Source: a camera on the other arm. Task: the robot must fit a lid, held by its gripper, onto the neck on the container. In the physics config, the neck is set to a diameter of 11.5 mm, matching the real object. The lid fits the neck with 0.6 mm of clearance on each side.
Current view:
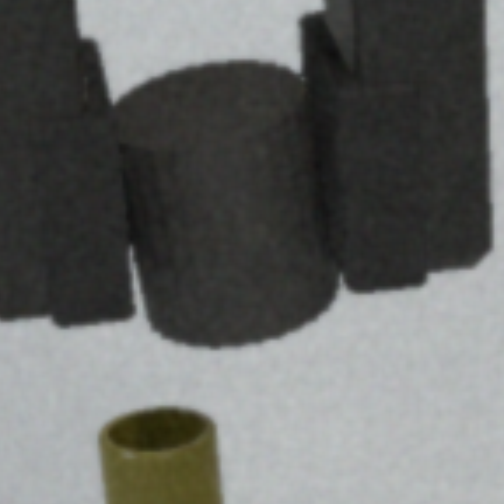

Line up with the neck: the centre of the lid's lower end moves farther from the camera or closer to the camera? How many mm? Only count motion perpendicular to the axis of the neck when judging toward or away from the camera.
2 mm farther

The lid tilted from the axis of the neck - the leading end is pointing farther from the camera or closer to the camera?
farther

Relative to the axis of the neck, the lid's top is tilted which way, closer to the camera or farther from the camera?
closer

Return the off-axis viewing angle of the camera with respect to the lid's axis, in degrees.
62

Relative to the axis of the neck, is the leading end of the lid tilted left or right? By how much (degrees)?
6° right

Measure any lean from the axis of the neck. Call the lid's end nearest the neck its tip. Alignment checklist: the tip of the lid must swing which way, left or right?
left

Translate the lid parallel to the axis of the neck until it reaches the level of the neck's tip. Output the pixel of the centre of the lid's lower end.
[254, 429]

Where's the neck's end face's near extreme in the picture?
[158, 455]

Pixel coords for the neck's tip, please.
[156, 430]

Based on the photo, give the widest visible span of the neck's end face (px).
120

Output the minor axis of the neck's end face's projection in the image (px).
49

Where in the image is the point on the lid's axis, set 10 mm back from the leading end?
[224, 202]

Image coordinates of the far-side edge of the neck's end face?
[155, 405]

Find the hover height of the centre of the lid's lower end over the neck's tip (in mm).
13

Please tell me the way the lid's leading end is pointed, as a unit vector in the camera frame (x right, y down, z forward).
[0.17, 0.80, 0.58]

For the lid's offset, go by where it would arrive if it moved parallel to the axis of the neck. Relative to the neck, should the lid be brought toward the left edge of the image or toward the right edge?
It should be brought toward the left edge.

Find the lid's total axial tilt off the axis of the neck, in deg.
8
